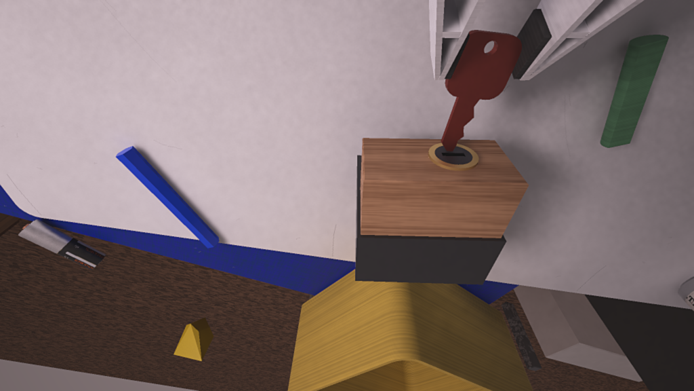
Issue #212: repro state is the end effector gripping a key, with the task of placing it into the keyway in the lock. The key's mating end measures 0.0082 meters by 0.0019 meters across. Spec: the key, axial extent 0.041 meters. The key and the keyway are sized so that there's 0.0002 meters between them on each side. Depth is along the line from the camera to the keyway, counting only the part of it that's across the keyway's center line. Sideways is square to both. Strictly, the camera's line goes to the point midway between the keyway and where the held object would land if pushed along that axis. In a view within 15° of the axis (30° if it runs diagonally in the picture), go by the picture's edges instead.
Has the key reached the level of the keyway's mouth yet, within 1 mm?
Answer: Yes
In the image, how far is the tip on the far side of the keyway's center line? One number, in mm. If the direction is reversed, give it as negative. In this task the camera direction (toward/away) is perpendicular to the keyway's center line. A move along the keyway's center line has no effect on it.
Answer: 2
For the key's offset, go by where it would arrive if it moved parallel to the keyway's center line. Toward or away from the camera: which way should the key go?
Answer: Toward the camera
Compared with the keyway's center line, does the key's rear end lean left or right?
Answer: Right
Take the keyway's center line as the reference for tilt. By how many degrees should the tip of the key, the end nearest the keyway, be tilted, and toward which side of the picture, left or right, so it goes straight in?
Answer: 5° to the right
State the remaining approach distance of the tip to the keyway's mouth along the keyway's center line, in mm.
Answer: 0 mm
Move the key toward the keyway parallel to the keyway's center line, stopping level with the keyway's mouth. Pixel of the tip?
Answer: [448, 150]
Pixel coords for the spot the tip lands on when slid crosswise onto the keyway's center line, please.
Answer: [453, 153]
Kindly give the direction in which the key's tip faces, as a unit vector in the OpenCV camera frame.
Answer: [-0.10, 0.76, 0.65]
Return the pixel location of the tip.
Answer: [449, 149]
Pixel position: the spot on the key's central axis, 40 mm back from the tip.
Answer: [493, 36]
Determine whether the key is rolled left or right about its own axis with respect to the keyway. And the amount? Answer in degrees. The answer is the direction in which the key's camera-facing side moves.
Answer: Right, 2°
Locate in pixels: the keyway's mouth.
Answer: [453, 154]
